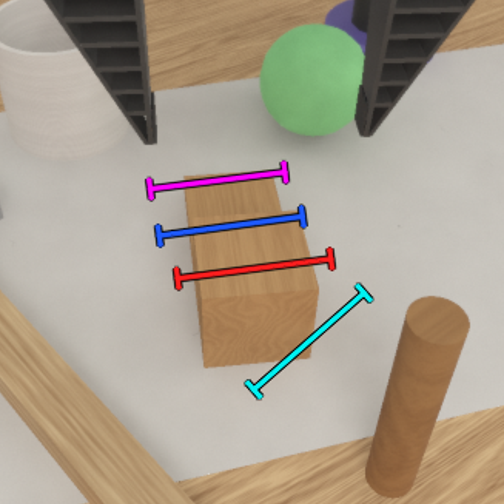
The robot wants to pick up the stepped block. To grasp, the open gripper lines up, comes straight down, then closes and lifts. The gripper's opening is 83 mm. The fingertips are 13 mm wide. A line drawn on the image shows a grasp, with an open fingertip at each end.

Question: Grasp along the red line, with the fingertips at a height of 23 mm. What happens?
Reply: It's held firmly, and lifts cleanly.
